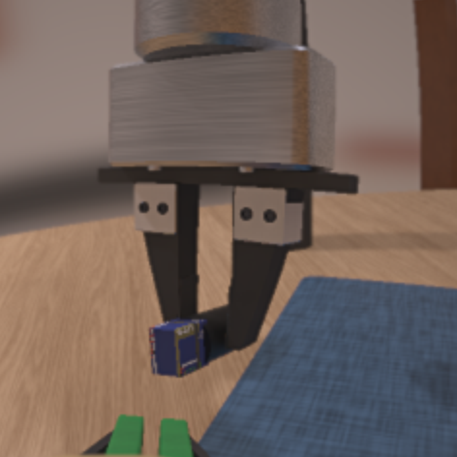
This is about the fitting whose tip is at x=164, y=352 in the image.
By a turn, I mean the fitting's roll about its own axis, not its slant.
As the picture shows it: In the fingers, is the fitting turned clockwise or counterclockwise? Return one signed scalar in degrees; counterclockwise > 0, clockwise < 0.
7
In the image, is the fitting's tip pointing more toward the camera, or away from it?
toward
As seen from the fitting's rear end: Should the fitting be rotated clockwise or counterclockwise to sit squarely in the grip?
counterclockwise
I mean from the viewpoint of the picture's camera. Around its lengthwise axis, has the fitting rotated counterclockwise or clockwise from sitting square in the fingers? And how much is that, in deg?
counterclockwise, 7 degrees
